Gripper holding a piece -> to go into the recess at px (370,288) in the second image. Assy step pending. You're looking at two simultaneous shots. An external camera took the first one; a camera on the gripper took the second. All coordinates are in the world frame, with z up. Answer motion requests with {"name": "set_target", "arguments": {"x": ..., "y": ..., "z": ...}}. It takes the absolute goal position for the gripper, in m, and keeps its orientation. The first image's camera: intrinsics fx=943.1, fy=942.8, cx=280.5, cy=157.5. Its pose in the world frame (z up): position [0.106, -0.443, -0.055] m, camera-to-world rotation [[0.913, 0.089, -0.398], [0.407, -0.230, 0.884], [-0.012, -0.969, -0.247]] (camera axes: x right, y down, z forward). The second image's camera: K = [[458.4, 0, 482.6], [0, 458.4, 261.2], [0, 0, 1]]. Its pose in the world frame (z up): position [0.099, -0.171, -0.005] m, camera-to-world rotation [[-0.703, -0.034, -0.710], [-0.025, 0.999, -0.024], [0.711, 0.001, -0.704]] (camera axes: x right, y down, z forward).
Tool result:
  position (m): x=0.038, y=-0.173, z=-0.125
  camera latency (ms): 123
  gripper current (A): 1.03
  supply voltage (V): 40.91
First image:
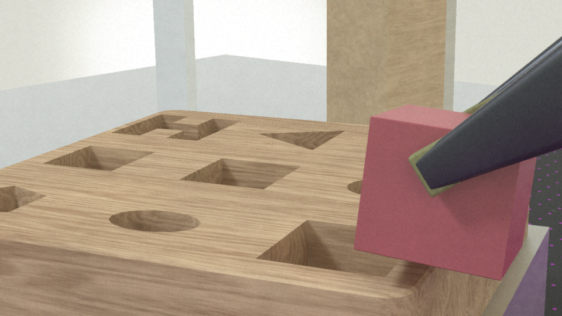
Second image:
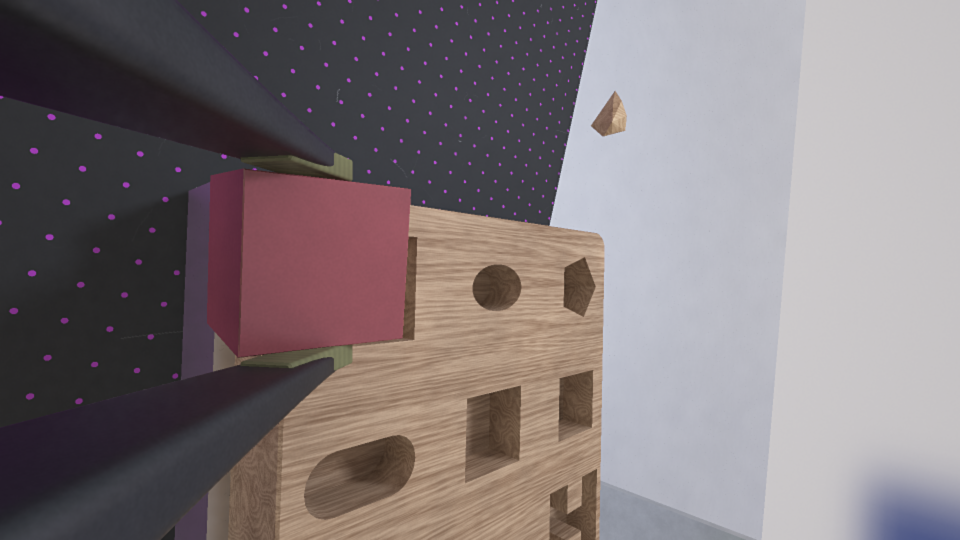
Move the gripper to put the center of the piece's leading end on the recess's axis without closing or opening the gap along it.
{"name": "set_target", "arguments": {"x": 0.001, "y": -0.160, "z": -0.125}}
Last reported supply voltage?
40.91 V
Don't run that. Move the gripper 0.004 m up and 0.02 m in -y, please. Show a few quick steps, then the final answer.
Now at x=0.038, y=-0.173, z=-0.125
Move by x=0.000, y=-0.020, z=0.004
x: 0.038 + 0.000 = 0.038
y: -0.173 - 0.020 = -0.193
z: -0.125 + 0.004 = -0.121
Final answer: {"name": "set_target", "arguments": {"x": 0.038, "y": -0.193, "z": -0.121}}
